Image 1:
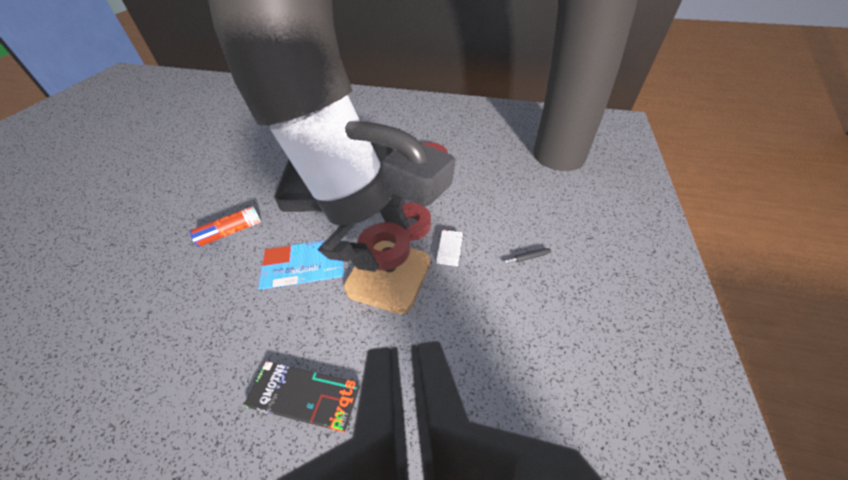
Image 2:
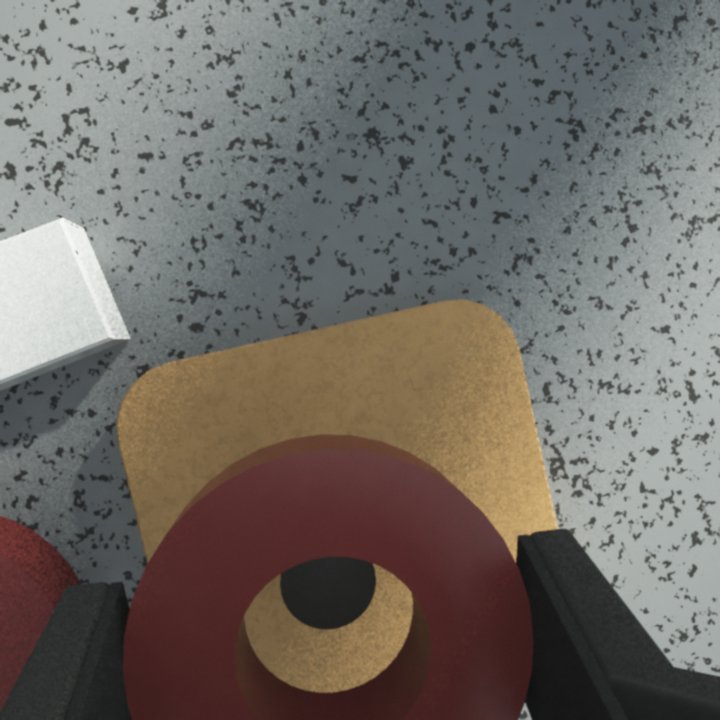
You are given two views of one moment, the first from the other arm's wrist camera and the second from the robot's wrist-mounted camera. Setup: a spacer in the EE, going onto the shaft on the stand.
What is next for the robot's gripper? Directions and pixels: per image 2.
It's lined up and straight, so push it straight on.
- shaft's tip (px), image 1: (387, 252)
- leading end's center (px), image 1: (384, 250)
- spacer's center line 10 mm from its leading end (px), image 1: (383, 243)
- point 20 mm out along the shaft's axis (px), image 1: (386, 238)
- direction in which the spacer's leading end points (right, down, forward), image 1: [0.02, 0.67, 0.74]
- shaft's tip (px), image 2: (328, 582)
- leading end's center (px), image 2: (329, 609)
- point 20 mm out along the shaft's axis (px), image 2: (335, 646)
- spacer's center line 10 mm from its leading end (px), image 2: (332, 642)
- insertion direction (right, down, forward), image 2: [-0.09, -0.03, 1.00]
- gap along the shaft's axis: 1.3 mm
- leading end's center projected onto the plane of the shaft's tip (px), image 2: (329, 605)
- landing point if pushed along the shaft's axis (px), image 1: (384, 250)
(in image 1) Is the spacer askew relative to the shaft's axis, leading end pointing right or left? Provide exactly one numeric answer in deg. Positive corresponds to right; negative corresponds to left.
0
